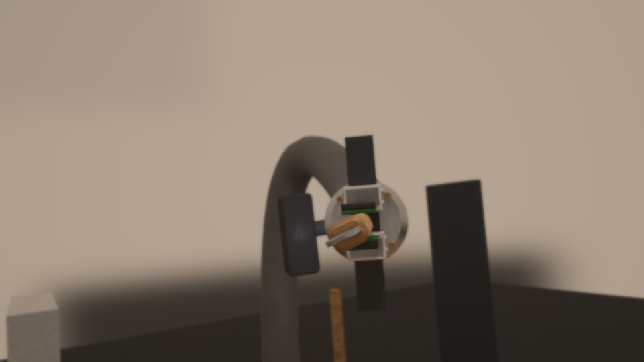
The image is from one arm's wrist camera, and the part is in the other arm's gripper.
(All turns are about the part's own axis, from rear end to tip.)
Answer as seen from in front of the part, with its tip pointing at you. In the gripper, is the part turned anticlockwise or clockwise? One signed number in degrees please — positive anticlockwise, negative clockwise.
22
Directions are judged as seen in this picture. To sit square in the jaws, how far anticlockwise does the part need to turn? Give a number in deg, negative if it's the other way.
-22
